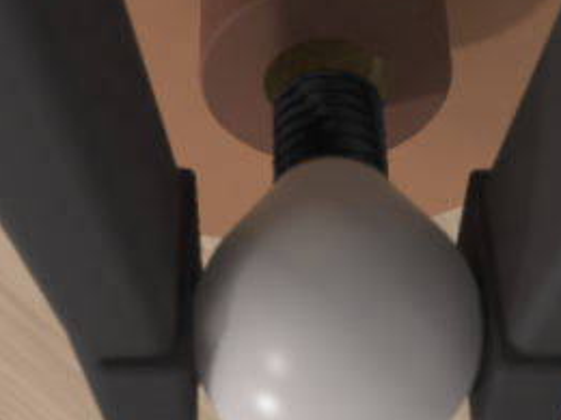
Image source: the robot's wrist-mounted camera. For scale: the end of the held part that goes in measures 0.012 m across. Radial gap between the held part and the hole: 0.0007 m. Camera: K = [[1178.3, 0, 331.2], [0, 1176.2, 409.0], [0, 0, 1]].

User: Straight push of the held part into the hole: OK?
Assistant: Yes. It's lined up and straight, so push it straight in.
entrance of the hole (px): (326, 84)
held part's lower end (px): (327, 105)
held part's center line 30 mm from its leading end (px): (337, 351)
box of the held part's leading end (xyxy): [273, 66, 382, 141]
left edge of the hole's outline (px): (263, 87)
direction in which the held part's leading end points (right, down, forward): [-0.03, -0.89, 0.46]
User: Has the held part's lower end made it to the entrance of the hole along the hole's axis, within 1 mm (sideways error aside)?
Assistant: no
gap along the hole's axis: 3 mm
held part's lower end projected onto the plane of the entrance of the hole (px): (327, 84)
